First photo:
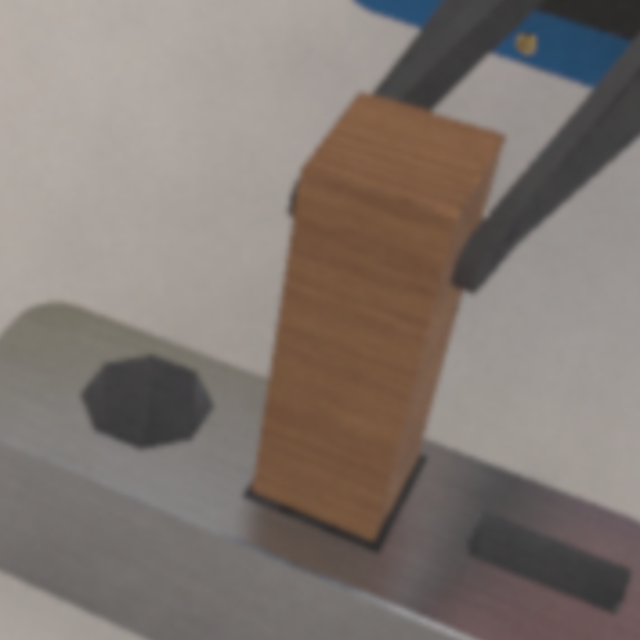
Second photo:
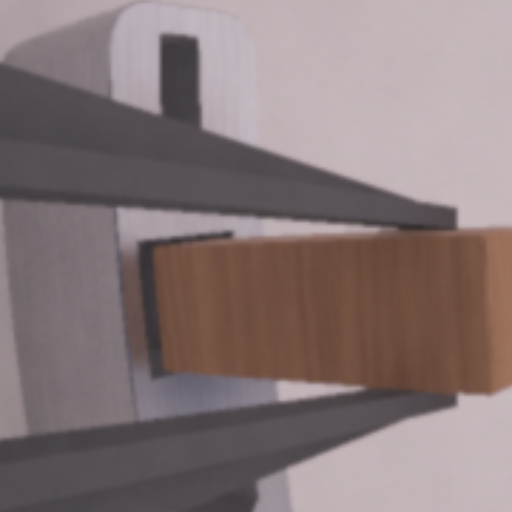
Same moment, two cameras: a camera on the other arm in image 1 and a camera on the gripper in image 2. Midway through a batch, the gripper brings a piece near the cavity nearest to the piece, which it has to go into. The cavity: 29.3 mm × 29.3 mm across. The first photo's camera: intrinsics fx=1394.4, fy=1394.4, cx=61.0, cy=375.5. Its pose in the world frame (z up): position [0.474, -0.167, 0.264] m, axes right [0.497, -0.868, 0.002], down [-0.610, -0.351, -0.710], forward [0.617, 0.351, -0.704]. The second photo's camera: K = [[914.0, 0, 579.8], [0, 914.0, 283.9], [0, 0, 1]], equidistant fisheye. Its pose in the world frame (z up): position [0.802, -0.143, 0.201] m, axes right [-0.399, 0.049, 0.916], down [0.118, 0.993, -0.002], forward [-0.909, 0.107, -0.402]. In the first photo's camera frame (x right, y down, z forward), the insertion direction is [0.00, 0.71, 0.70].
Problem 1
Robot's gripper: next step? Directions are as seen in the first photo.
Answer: It's lined up and straight, so push it straight in.
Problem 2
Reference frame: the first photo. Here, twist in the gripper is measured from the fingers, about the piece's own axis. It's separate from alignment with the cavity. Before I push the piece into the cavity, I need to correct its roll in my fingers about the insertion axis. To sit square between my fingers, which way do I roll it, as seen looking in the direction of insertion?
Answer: Clockwise
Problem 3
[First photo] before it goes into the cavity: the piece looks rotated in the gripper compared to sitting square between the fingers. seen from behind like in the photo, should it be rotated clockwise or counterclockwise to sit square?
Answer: clockwise
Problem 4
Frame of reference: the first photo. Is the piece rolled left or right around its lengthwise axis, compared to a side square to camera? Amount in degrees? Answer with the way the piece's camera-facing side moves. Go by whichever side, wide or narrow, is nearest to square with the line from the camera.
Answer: 13 deg left
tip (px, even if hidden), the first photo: [335, 474]
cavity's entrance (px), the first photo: [336, 476]
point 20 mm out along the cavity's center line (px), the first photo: [350, 408]
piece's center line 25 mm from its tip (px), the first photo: [354, 387]
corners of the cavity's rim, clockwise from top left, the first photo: [298, 406], [428, 457], [378, 554], [241, 496]
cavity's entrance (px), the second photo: [193, 301]
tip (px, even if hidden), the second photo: [200, 301]
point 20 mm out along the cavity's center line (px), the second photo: [257, 302]
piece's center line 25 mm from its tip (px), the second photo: [283, 302]
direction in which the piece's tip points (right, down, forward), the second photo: [-0.92, 0.00, 0.40]
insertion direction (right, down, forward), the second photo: [-0.92, 0.00, 0.40]
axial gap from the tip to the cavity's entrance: 0.2 cm
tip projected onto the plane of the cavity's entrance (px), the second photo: [196, 301]
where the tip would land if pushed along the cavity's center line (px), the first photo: [334, 479]
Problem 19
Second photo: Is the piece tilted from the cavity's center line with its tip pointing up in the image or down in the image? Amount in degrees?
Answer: 0 deg
